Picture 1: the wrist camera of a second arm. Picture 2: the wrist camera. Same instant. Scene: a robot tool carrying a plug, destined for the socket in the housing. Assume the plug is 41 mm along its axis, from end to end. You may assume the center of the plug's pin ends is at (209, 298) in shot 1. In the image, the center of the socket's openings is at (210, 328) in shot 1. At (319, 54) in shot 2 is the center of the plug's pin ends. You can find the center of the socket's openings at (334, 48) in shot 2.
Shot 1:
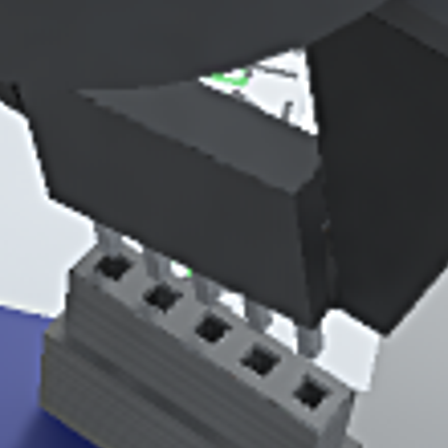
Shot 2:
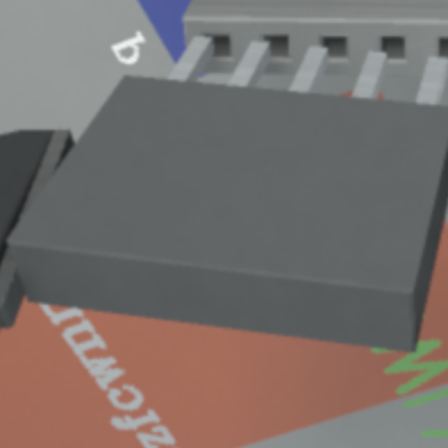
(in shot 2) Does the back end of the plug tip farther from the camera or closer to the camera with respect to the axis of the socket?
farther
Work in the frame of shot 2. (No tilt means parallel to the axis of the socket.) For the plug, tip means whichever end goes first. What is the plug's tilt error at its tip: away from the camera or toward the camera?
The tip is off by 9° toward the camera.
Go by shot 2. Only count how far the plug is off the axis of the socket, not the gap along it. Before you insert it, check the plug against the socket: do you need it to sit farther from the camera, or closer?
Farther
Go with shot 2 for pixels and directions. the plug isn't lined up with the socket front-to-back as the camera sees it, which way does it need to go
back, away from the camera
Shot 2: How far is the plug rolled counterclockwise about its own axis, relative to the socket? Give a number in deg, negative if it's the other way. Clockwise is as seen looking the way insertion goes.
1
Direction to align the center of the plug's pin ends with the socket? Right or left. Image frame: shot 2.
right
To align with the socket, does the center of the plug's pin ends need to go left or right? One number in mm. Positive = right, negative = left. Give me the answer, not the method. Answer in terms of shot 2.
2
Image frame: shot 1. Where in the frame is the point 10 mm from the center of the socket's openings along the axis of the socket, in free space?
(218, 284)
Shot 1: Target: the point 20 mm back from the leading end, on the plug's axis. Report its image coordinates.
(191, 208)
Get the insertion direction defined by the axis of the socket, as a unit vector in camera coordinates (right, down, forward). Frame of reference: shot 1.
[-0.05, 0.59, 0.81]
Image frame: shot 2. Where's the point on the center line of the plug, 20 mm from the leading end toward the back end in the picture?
(274, 154)
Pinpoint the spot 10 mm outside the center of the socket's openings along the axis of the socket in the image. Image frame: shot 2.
(326, 85)
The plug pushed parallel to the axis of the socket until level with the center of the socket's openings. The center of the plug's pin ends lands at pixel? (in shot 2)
(322, 40)
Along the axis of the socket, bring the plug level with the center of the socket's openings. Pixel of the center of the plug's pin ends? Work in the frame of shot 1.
(206, 316)
